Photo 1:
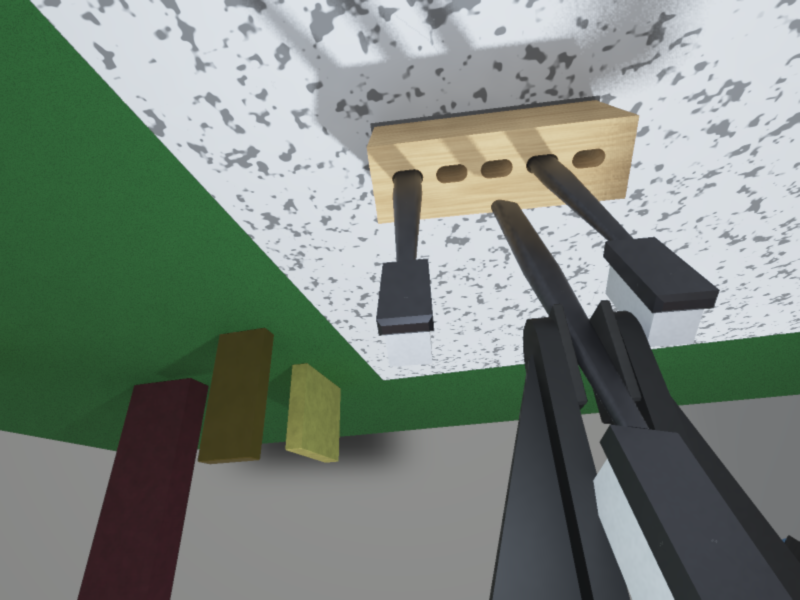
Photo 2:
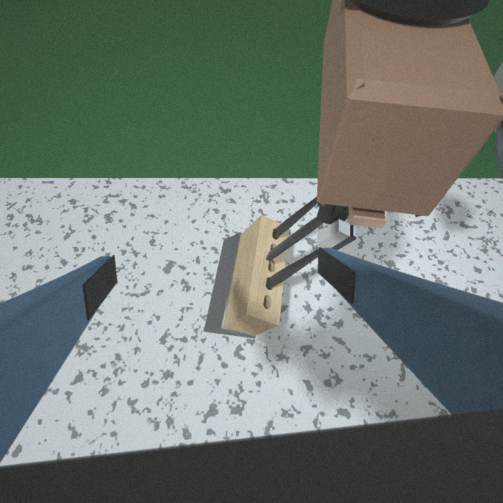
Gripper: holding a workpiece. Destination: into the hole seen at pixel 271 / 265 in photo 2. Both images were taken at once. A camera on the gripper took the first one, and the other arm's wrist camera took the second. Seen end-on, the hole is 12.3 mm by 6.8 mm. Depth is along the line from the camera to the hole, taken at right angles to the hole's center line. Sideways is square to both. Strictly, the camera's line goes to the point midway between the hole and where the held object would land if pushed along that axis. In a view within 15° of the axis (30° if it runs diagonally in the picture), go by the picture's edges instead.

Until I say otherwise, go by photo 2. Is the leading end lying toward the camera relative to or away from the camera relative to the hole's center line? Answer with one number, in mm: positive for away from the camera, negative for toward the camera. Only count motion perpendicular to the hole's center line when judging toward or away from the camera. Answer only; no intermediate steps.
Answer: -7

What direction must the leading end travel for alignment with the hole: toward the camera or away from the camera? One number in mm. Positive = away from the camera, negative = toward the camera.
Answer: 7

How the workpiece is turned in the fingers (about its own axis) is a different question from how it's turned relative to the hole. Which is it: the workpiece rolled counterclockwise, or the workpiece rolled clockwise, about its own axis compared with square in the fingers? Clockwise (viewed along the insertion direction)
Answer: clockwise

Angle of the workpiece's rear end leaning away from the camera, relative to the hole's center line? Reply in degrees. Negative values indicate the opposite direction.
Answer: 0

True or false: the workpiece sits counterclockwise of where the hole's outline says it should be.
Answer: False.

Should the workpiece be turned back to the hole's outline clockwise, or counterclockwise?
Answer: counterclockwise

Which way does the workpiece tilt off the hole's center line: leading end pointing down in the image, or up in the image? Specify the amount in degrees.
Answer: 0 degrees
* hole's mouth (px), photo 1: (496, 168)
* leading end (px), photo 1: (503, 204)
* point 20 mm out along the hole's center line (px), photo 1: (506, 184)
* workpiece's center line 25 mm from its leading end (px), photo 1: (517, 229)
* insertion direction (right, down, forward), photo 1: [0.02, -0.53, 0.85]
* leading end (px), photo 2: (268, 257)
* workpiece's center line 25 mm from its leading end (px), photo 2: (284, 245)
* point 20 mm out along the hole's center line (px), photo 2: (284, 257)
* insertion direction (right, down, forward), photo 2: [-0.49, 0.40, 0.78]
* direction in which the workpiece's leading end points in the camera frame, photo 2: [-0.49, 0.40, 0.78]
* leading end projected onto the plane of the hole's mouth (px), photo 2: (261, 262)
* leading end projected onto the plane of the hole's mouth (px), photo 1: (498, 195)

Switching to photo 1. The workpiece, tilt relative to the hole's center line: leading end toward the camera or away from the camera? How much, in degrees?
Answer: 0 degrees

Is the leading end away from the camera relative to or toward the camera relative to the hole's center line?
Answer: away

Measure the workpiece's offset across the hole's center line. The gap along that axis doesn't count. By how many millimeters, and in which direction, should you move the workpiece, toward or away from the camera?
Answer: 9 mm toward the camera
